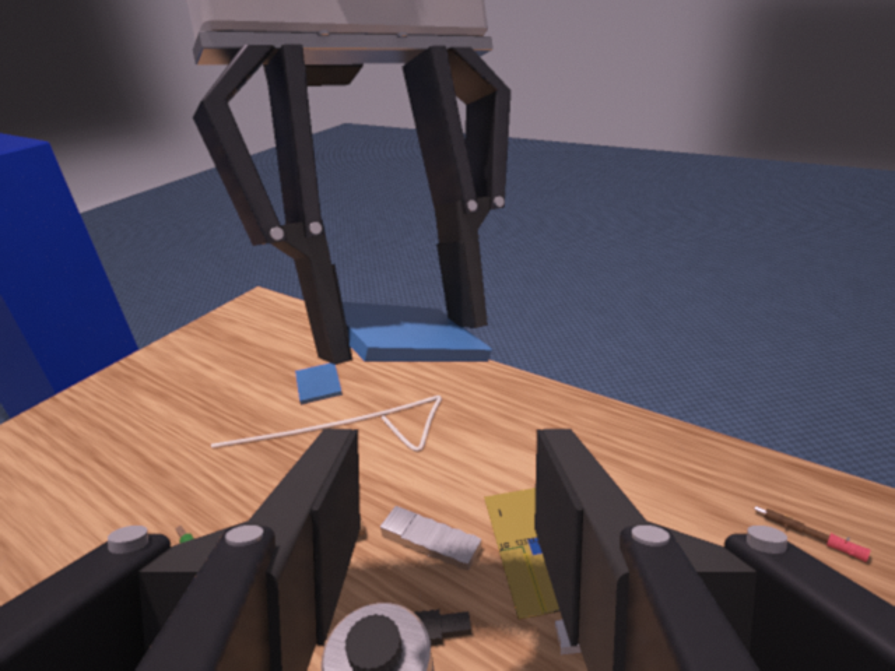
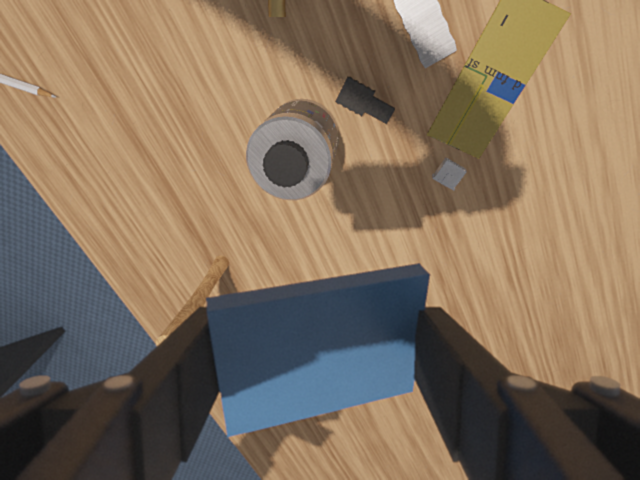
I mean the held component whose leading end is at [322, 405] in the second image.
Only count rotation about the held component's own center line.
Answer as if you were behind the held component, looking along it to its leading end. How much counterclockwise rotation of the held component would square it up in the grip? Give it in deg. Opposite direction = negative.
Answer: -16

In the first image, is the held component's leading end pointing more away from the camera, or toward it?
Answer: Toward

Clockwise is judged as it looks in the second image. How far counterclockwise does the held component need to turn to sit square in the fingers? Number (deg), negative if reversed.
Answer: -16

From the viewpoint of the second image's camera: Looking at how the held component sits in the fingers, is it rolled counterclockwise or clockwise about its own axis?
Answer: Counterclockwise
